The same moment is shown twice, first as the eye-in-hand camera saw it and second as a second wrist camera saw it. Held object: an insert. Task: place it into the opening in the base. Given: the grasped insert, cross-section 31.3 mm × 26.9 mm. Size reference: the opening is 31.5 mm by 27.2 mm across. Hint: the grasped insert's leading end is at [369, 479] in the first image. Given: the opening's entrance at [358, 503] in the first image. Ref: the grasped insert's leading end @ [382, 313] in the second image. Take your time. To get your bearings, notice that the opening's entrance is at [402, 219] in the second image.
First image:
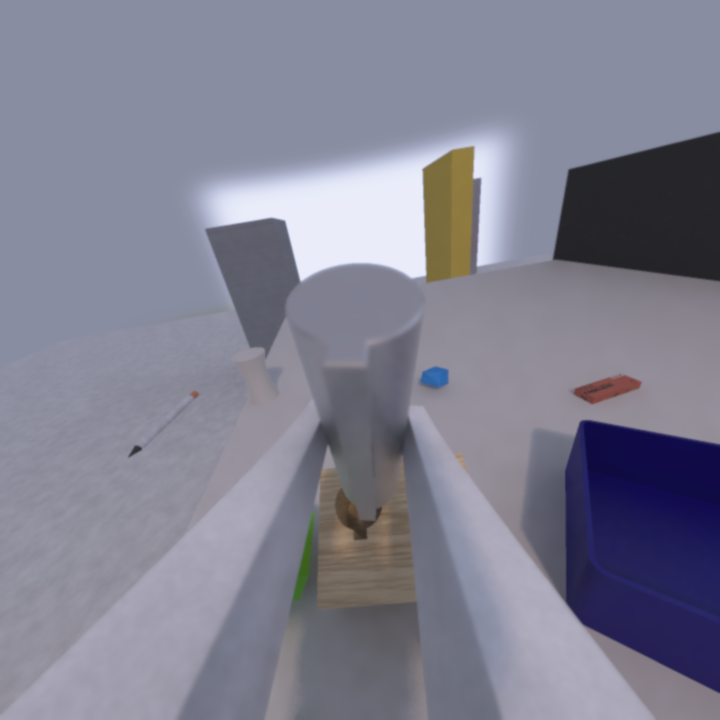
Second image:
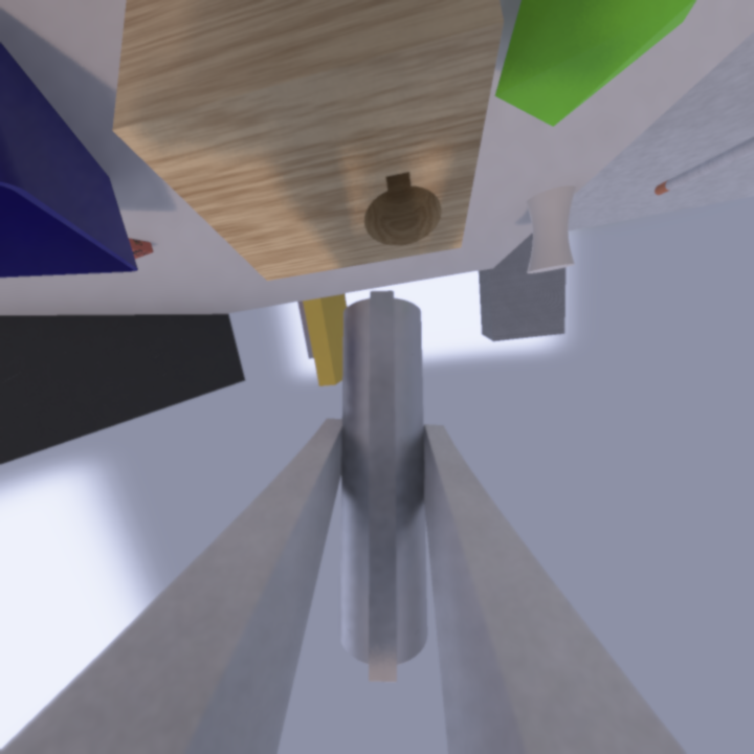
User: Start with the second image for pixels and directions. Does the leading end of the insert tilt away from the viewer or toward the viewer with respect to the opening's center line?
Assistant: toward
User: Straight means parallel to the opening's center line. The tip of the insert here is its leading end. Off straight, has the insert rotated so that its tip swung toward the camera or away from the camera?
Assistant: Toward the camera
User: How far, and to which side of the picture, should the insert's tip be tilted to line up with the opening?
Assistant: 5° to the left
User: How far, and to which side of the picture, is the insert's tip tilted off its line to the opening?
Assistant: 5° to the right
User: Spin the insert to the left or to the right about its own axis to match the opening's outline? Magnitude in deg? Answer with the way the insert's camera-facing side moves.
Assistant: left, 8°
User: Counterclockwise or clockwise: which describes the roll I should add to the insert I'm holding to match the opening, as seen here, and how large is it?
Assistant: Counterclockwise, 8°.
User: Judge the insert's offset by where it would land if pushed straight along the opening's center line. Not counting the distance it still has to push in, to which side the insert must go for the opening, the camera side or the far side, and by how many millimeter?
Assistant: To the camera side, 3.6 mm.
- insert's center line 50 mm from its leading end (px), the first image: [365, 427]
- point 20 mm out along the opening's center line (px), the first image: [352, 494]
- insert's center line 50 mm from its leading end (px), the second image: [382, 459]
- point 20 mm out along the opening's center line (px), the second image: [407, 271]
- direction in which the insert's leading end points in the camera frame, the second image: [0.00, -0.99, 0.11]
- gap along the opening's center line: 32.3 mm
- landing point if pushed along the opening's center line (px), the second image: [375, 231]
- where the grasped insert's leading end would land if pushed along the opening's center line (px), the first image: [375, 495]
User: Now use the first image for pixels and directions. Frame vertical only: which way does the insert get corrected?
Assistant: Toward the bottom
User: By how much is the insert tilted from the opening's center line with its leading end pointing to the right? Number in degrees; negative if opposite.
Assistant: -5
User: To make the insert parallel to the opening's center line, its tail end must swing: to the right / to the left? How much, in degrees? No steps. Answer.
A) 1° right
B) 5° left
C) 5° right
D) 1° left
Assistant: B
